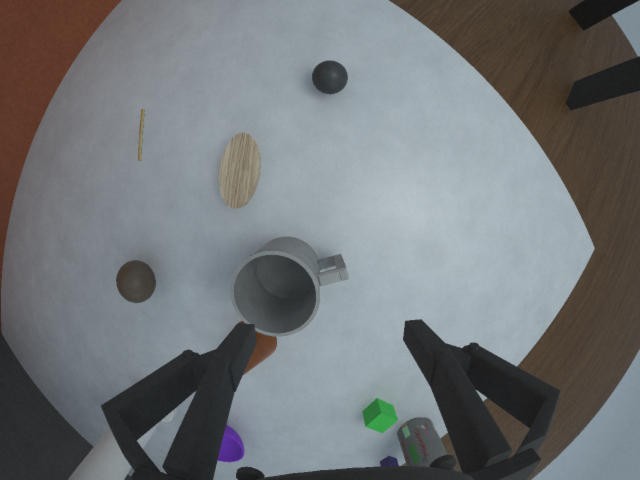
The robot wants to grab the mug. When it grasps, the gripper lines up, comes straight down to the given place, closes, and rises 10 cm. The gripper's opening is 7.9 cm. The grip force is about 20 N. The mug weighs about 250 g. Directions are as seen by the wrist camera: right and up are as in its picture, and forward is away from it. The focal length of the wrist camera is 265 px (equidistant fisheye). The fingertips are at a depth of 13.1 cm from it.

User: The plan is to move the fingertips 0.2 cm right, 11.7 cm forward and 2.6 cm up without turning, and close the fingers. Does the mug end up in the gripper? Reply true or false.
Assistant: true

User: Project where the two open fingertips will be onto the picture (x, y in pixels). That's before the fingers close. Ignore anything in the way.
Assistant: [286, 265] and [369, 263]

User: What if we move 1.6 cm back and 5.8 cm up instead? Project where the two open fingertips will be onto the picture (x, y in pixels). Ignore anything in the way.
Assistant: [243, 222] and [417, 219]

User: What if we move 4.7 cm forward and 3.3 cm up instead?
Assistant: [270, 265] and [385, 263]

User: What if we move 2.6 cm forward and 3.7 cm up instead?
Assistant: [263, 262] and [393, 259]

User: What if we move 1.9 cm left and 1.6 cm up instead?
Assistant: [220, 304] and [371, 304]
